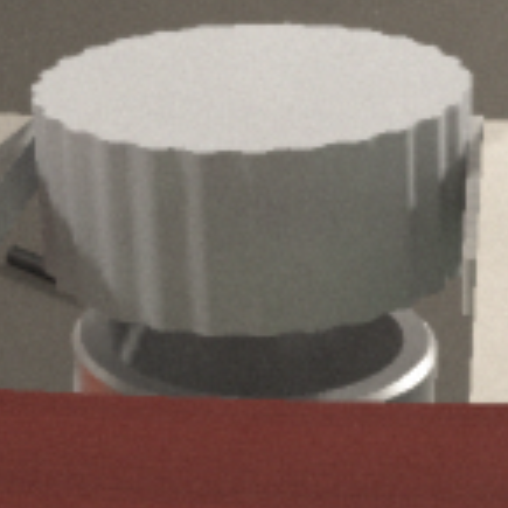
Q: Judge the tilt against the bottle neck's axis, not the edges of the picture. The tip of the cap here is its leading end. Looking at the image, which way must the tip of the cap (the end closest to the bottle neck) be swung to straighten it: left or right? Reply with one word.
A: left
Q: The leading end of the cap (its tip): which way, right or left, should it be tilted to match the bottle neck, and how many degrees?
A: Left, 4°
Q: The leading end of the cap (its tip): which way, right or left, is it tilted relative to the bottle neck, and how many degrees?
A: Right, 4°
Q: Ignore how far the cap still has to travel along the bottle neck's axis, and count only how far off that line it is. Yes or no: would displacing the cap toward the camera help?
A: Yes
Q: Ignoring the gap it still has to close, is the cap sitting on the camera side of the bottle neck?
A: No
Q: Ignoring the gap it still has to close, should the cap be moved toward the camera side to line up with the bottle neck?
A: Yes
